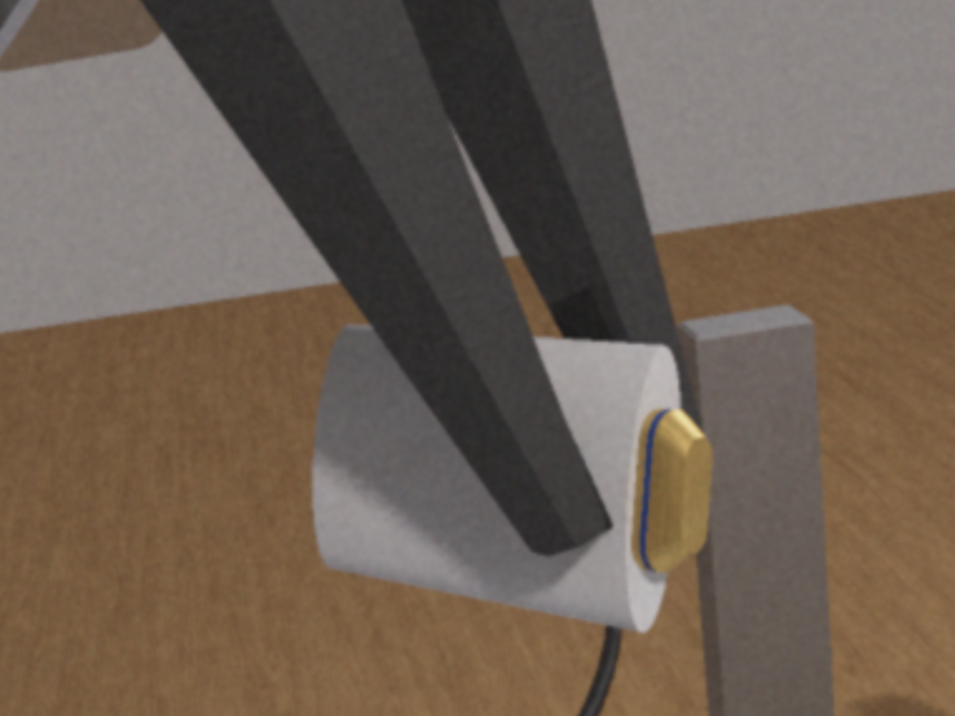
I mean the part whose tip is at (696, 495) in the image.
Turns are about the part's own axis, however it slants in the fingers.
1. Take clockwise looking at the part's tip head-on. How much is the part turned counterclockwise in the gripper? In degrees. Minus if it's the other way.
-19

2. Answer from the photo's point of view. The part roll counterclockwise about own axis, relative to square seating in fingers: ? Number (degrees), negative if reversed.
-19
